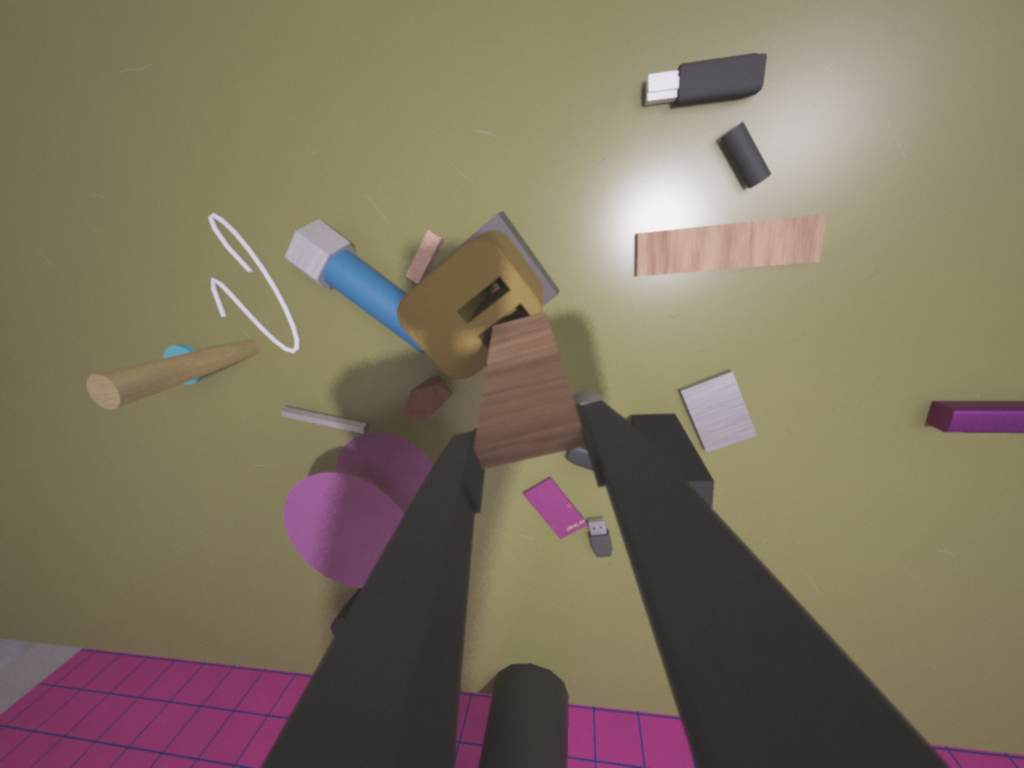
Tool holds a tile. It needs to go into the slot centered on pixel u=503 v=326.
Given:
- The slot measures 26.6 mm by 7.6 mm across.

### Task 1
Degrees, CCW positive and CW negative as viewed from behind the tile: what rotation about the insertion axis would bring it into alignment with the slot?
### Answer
23°
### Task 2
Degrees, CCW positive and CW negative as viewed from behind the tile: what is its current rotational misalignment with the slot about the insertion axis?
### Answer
-23°
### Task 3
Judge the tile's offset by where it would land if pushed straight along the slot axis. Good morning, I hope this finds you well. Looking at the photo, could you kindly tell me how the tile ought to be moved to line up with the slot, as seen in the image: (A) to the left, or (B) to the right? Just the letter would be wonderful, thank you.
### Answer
A
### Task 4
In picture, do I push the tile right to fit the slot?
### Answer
No
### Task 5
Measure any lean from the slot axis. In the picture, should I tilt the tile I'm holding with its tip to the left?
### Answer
No
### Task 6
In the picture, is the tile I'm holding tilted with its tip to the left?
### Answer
Yes
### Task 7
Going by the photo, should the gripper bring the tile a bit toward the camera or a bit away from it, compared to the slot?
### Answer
A bit away from the camera, 4 mm.
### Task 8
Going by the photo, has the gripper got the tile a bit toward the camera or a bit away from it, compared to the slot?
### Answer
A bit toward the camera, 4 mm.
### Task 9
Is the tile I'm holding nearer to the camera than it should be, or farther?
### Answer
It's nearer than it should be.
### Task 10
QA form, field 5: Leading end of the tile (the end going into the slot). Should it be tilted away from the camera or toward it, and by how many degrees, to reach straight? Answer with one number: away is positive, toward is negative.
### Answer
-2°
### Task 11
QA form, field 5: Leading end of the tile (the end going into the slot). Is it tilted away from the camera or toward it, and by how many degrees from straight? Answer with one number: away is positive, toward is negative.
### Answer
2°
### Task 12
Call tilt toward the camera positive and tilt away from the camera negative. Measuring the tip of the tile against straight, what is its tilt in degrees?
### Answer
-2°
